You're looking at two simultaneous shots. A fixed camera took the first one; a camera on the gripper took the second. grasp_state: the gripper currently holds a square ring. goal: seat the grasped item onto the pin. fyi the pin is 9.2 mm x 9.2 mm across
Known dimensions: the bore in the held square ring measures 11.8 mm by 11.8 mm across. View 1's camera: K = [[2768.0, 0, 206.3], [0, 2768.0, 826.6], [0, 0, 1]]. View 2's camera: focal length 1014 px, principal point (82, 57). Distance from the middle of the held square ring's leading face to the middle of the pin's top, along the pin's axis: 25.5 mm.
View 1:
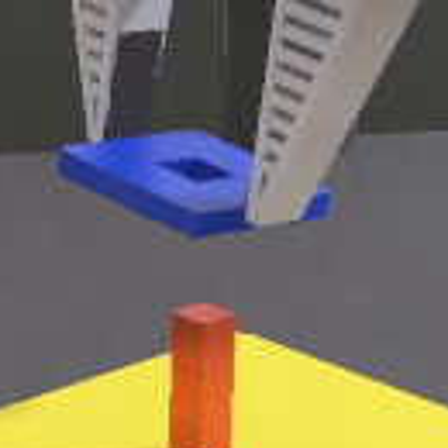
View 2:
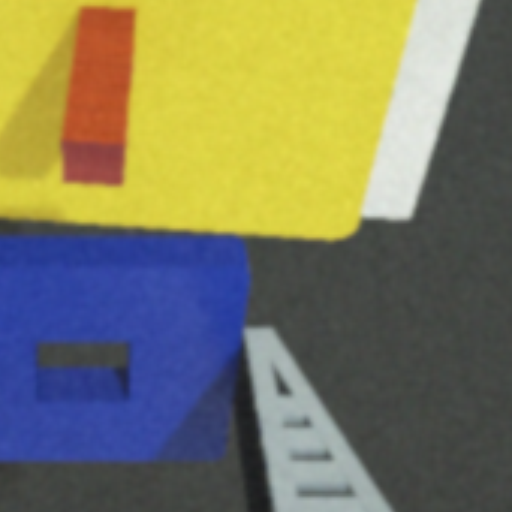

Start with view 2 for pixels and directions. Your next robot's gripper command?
Swing the square ring's back end 5° left and 6° to the far side, pivoting on its leading end. Move the square ring 1 mm left and 5 mm to the near side. Then guide it straight on.
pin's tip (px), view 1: (204, 313)
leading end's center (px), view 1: (192, 195)
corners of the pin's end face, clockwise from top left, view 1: (172, 312), (204, 301), (236, 314), (204, 324)
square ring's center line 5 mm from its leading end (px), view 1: (196, 170)
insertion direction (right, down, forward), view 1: [-0.03, 0.86, 0.51]
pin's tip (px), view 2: (92, 164)
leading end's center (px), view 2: (82, 339)
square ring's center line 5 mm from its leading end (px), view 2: (82, 371)
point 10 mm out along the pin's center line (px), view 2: (86, 217)
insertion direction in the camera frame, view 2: [0.09, -0.66, 0.75]
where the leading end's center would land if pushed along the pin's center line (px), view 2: (98, 189)
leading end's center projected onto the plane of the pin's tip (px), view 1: (188, 320)
